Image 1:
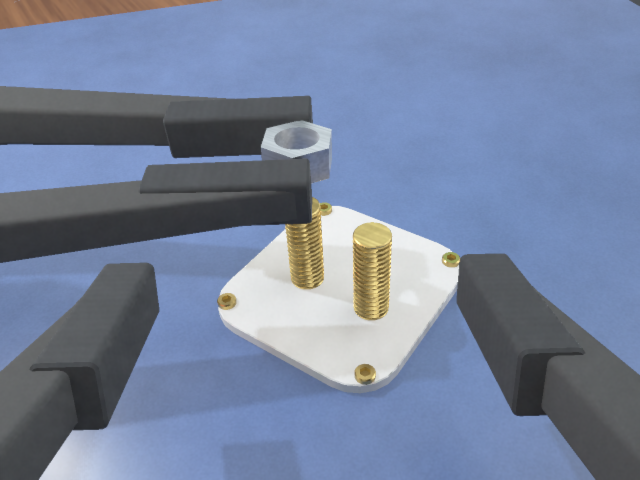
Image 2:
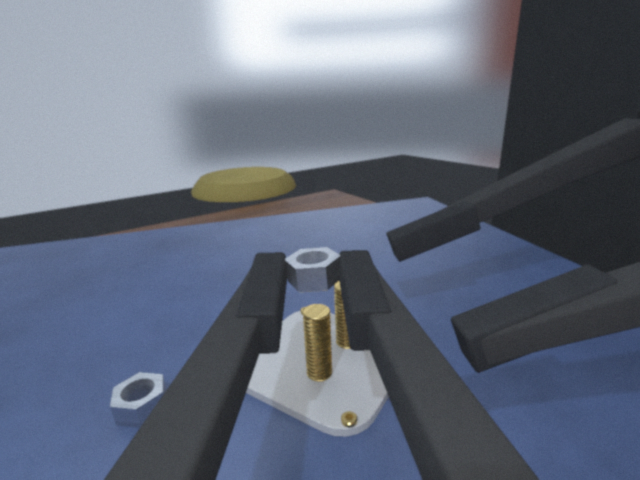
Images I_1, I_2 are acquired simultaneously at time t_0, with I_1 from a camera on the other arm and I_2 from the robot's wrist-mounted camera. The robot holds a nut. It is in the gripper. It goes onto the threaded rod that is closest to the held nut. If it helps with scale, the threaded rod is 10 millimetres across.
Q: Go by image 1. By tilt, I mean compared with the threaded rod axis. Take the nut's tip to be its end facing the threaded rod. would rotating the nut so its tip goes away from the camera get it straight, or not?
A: yes
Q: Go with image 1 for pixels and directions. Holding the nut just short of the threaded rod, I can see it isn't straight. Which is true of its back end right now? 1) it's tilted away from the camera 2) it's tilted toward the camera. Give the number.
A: 1
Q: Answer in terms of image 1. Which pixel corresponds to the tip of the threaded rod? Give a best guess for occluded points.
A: [301, 205]
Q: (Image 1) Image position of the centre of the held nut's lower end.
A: [298, 168]
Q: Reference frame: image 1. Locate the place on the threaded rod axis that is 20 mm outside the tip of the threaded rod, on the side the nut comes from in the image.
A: [296, 140]
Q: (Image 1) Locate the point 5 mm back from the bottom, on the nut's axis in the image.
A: [297, 150]
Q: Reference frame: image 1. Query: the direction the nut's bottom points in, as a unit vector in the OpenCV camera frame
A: [0.03, 0.78, 0.62]
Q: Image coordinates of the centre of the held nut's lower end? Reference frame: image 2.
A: [314, 280]
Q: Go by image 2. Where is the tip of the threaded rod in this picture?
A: [316, 310]
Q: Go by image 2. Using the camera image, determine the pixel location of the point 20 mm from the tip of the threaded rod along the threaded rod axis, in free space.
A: [313, 258]
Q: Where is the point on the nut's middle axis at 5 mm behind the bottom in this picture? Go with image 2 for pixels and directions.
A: [313, 267]
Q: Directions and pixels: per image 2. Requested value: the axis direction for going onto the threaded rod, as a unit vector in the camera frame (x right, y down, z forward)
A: [0.04, 0.93, 0.36]
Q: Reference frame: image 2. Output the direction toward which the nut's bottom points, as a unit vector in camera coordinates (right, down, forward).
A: [0.10, 0.93, 0.35]
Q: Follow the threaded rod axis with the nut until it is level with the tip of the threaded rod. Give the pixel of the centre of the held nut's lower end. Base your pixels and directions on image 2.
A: [316, 310]
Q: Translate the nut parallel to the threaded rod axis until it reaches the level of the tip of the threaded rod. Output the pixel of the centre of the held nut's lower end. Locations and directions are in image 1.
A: [301, 205]
